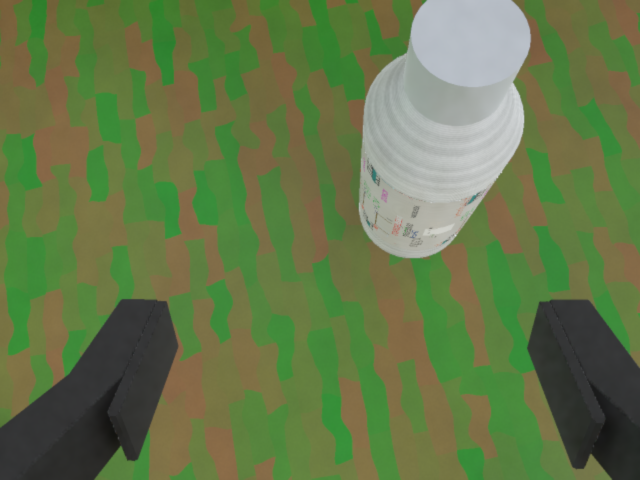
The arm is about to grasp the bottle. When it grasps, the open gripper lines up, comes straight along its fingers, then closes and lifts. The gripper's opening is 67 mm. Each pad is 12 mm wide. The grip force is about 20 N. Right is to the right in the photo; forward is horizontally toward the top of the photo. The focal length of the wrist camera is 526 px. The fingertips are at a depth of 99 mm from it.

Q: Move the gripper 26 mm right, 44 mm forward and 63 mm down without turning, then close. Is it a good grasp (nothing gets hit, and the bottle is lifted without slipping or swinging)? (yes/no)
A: no

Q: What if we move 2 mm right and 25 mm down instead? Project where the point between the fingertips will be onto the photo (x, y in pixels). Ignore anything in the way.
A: [357, 336]

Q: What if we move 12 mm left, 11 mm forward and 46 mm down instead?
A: [304, 301]

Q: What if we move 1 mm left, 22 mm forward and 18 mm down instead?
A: [343, 237]

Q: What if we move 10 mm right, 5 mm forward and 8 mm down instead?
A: [398, 303]

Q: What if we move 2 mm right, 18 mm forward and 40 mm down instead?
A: [357, 273]

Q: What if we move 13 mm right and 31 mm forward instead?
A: [412, 167]

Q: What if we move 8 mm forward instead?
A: [348, 280]
